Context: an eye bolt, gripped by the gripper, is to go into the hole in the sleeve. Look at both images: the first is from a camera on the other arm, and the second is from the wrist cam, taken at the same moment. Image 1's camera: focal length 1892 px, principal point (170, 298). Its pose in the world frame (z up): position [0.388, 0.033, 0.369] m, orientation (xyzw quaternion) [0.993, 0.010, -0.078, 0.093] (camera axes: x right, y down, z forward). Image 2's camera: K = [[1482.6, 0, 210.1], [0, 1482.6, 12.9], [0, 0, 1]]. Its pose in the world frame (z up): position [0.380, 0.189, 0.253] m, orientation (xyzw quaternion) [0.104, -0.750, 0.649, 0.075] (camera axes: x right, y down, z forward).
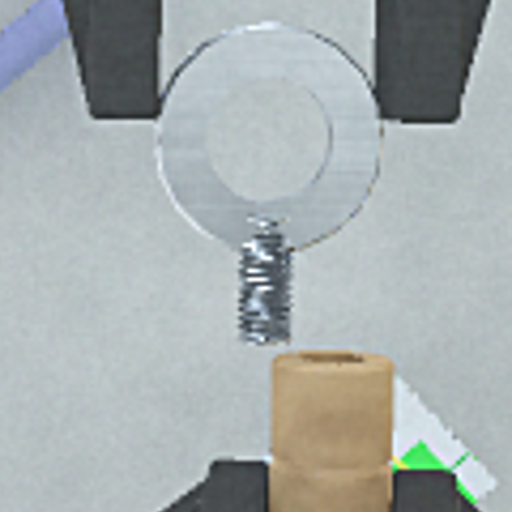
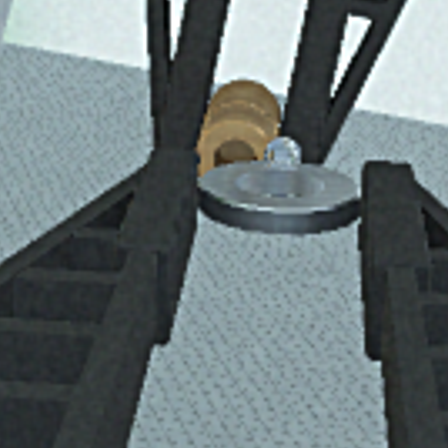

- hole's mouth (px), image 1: (333, 358)
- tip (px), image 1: (264, 340)
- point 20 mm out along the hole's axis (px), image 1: (339, 130)
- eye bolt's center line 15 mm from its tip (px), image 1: (267, 167)
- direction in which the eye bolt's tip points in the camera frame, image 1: [-0.01, 0.99, 0.14]
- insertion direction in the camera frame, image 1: [-0.01, 0.99, 0.12]
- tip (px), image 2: (282, 154)
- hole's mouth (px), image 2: (235, 160)
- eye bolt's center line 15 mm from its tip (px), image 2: (279, 189)
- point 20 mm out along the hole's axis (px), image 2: (225, 209)
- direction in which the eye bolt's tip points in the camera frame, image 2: [0.07, -0.19, 0.98]
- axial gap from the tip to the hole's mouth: 1.8 mm
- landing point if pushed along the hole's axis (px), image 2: (283, 150)
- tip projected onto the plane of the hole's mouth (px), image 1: (264, 361)

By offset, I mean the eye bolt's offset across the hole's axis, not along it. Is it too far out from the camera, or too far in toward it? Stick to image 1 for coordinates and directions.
Too far in toward the camera, 2.4 mm.

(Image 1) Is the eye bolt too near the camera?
Yes

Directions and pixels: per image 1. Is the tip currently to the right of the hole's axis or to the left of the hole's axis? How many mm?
6.1 mm left

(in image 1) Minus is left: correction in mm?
6.1 mm
